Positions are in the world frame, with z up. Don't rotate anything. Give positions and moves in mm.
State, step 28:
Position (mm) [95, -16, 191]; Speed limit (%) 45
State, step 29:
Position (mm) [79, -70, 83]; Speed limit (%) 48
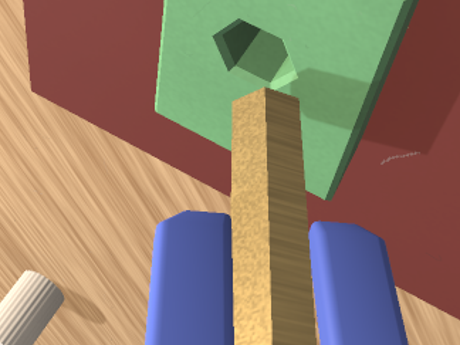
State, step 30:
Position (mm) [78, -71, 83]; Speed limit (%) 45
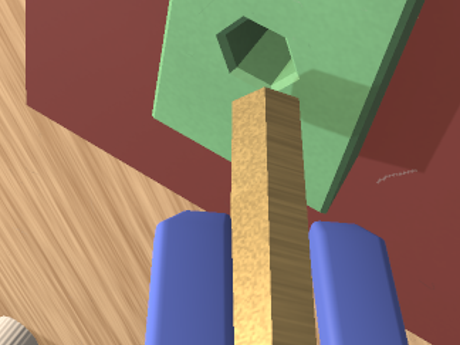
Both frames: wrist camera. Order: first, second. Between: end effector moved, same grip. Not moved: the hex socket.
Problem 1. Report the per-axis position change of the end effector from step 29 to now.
[-1, -1, 0]
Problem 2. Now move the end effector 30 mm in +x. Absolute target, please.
[108, -71, 83]
